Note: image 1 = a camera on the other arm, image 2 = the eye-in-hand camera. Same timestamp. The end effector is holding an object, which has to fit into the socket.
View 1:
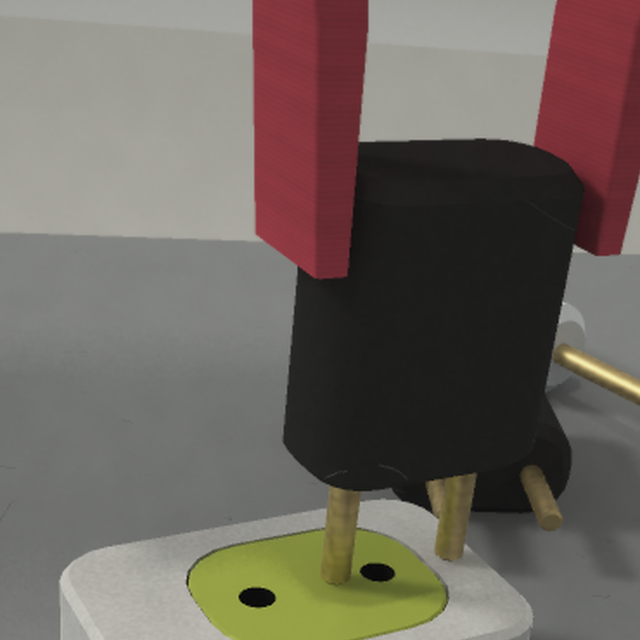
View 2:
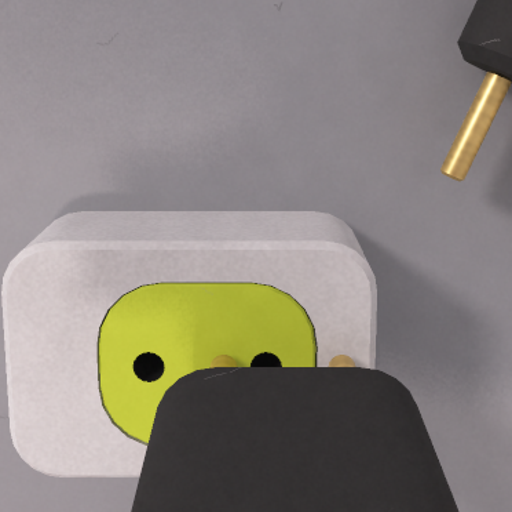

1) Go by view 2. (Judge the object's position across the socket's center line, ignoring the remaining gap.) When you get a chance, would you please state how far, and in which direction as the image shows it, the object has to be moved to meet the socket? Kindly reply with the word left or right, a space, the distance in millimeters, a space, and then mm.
left 12 mm
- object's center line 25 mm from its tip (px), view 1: [414, 413]
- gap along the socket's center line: 0 mm
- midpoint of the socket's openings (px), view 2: [207, 367]

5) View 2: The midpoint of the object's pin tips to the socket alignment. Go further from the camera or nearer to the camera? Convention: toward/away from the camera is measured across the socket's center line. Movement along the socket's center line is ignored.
further

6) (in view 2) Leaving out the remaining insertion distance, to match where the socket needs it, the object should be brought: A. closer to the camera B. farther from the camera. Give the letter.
B
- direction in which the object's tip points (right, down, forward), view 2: [0.00, -0.22, 0.97]
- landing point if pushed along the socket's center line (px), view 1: [392, 567]

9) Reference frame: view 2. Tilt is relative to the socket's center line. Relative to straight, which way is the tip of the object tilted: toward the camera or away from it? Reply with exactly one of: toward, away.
toward

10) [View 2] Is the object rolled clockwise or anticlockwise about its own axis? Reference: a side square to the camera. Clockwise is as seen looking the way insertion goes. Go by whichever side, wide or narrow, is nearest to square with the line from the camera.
clockwise

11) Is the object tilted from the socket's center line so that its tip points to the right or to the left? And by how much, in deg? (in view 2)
0 degrees

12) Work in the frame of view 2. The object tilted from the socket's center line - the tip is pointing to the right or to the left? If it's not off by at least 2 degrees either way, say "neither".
neither
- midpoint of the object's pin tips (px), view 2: [282, 365]
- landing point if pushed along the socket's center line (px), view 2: [282, 365]
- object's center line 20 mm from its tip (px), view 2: [287, 431]
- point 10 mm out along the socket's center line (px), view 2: [203, 394]
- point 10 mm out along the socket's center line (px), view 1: [324, 523]
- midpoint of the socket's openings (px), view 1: [319, 584]
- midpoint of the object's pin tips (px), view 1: [392, 566]

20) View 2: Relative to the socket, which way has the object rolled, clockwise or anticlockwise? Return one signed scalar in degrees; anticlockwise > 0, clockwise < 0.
0

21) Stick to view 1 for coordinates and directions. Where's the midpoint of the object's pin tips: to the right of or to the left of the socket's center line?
right

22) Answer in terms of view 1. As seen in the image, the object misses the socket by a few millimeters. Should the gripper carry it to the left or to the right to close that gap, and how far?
To the left, 10 mm

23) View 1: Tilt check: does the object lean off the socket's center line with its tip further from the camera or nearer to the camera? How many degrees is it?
2 degrees further

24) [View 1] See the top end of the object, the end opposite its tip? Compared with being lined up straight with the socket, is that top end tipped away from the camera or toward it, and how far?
Toward the camera, 2 degrees.
